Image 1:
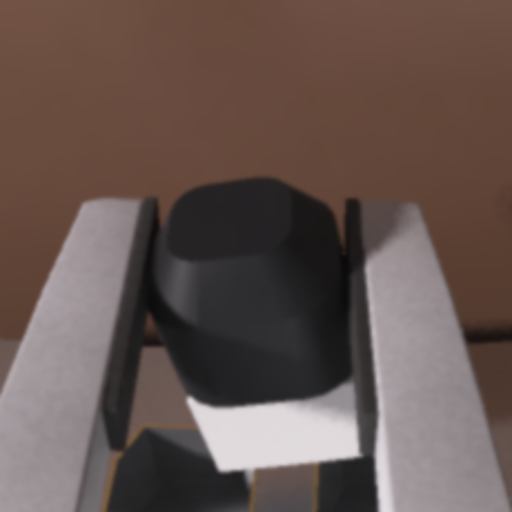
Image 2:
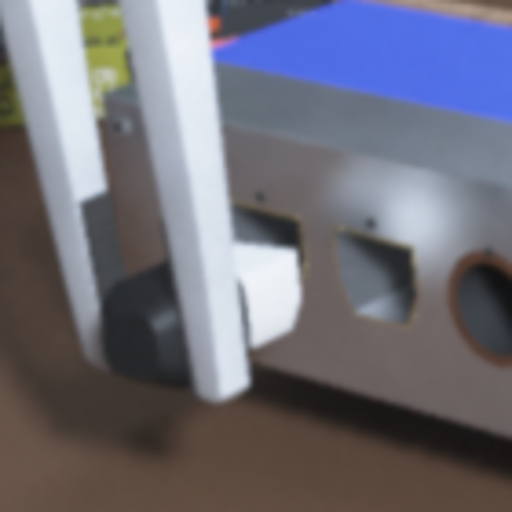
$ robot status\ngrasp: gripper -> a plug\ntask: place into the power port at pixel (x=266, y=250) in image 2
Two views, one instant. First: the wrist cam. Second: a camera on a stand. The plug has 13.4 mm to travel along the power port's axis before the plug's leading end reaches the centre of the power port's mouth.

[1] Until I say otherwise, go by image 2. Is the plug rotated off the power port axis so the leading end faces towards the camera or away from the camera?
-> Away

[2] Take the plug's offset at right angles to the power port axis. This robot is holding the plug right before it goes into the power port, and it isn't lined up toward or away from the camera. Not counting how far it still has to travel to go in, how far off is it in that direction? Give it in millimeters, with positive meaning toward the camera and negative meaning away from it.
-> +11 mm

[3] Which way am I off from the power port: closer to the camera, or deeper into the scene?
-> Closer to the camera.

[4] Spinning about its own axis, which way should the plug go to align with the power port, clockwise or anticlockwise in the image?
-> It should go clockwise.

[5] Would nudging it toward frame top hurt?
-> No

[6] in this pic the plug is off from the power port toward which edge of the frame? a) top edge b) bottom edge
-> b
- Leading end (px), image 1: (294, 416)
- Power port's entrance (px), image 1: (389, 474)
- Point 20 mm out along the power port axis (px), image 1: (389, 380)
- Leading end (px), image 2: (260, 285)
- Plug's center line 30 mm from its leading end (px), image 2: (149, 336)
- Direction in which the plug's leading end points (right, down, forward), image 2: [0.52, -0.25, 0.82]
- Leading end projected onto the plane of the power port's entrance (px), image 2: (312, 261)
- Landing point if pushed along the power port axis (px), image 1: (300, 476)
